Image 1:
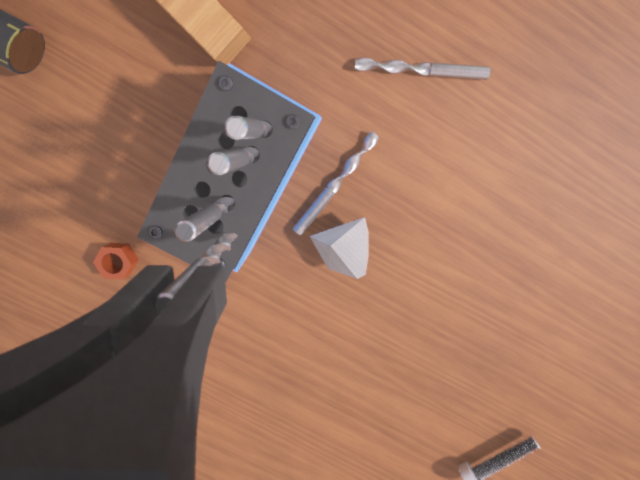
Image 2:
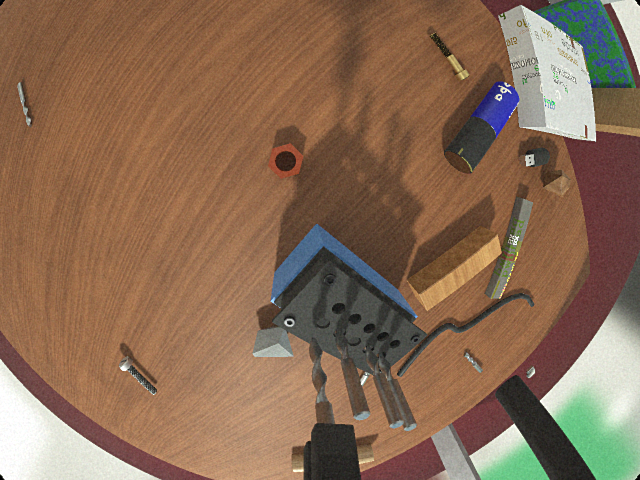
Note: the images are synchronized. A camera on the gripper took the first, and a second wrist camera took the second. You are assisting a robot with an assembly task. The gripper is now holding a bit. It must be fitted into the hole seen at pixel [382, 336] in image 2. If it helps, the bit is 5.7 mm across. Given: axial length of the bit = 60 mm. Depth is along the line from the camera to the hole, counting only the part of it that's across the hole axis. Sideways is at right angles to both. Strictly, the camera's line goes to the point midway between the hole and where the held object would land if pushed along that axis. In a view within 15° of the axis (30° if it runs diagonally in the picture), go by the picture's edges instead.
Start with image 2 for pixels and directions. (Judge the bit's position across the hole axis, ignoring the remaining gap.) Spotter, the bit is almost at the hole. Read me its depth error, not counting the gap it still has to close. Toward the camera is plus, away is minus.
+15 mm

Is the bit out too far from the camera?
No

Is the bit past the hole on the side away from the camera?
No

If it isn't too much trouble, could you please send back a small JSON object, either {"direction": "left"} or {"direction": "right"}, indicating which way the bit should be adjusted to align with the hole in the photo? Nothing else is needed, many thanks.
{"direction": "right"}
